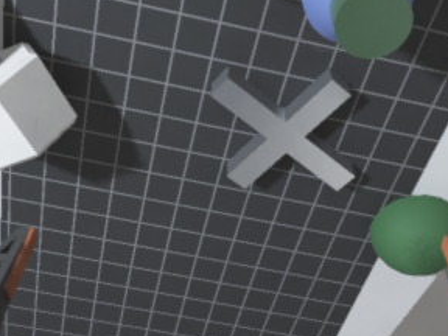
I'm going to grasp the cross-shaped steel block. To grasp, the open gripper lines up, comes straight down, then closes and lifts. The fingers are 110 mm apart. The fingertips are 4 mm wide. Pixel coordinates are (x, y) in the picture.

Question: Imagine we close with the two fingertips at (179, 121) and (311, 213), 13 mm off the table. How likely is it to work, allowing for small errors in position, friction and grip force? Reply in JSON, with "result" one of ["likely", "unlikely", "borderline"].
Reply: {"result": "borderline"}
